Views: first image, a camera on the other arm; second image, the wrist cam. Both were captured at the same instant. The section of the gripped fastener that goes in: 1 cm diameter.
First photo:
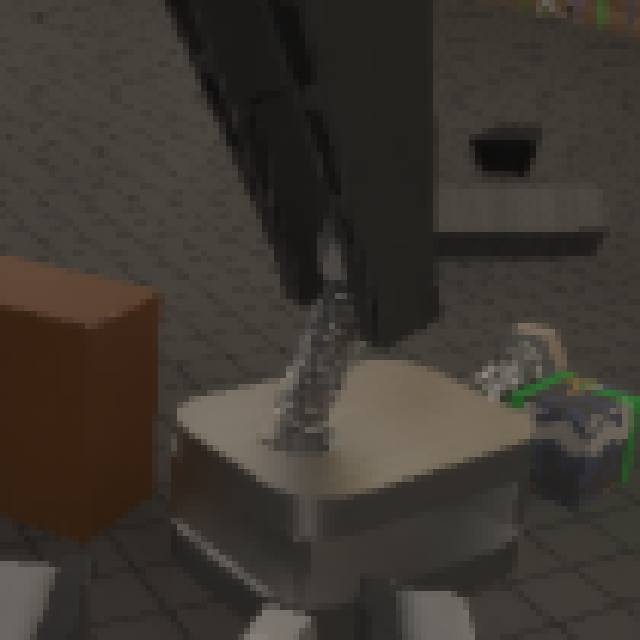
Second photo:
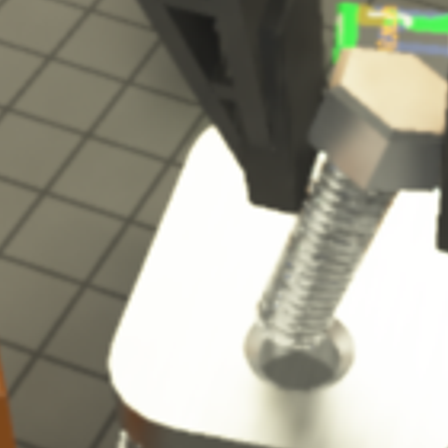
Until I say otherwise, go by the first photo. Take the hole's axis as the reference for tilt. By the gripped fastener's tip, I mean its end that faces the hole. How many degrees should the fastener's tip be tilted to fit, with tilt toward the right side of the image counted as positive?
16°
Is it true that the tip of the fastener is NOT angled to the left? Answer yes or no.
no
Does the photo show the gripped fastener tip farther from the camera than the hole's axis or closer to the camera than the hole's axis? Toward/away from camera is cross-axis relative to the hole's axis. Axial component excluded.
Farther
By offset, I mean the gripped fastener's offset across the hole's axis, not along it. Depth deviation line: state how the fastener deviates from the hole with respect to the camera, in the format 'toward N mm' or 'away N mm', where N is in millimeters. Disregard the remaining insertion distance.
away 2.2 mm
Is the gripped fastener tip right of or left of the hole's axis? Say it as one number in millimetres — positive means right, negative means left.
-0.2
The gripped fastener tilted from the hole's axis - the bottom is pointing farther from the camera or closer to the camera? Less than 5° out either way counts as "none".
Farther
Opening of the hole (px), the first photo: (299, 436)
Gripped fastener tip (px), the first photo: (300, 414)
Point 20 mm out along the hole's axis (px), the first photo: (307, 329)
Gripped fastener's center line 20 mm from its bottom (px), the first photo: (341, 319)
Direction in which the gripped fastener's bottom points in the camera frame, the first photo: [-0.33, 0.88, 0.34]
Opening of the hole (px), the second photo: (299, 347)
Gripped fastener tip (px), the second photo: (289, 321)
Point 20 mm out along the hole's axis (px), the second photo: (308, 239)
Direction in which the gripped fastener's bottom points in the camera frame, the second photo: [-0.38, 0.67, 0.63]
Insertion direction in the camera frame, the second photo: [-0.10, 0.65, 0.76]
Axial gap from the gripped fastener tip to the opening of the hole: 3.1 mm
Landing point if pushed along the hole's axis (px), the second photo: (288, 337)
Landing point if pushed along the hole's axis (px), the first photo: (299, 431)
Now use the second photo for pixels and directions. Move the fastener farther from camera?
No
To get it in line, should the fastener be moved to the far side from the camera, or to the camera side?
To the camera side, 1.6 mm.
